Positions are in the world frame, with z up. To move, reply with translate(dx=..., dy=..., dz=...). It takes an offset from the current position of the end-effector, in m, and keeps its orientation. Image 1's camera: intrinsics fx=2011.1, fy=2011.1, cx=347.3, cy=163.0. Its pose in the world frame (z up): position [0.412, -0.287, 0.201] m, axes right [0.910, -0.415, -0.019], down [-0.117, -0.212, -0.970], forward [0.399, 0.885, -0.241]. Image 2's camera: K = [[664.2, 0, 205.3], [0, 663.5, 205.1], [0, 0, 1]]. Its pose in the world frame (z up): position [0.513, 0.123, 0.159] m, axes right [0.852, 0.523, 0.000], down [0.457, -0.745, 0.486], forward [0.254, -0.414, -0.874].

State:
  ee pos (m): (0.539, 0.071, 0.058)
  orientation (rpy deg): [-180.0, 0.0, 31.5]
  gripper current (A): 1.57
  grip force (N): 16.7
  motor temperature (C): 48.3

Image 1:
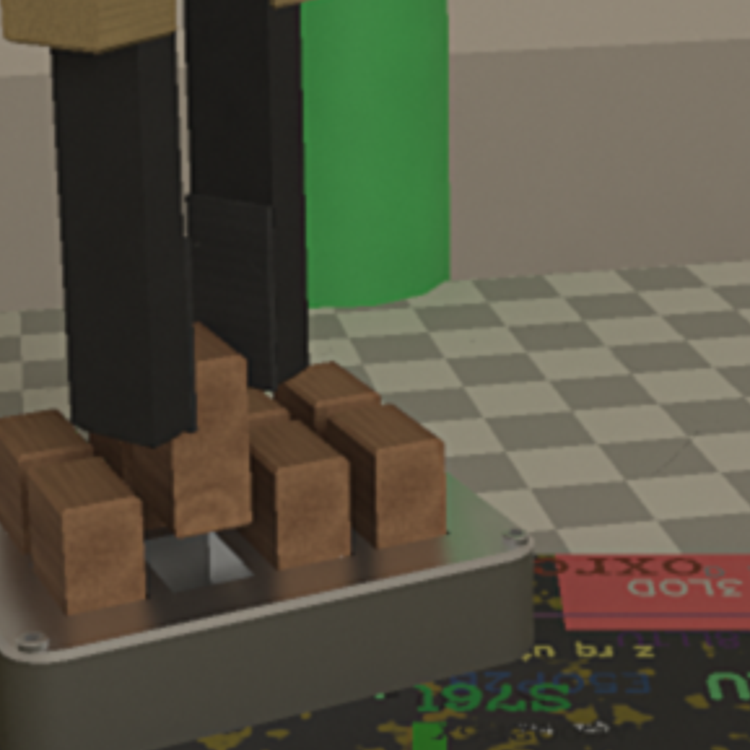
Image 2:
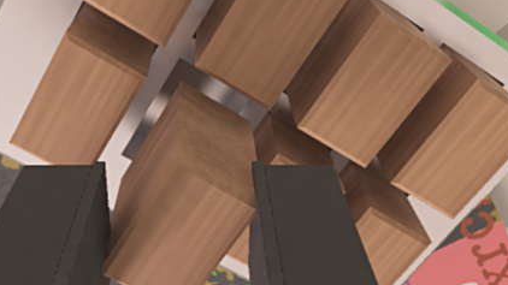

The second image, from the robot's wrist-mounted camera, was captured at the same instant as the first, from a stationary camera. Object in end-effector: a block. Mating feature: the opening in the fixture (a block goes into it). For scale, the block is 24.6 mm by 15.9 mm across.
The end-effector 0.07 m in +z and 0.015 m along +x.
translate(dx=0.015, dy=0.000, dz=0.070)

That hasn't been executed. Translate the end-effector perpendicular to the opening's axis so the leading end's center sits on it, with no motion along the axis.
translate(dx=-0.001, dy=0.000, dz=0.000)
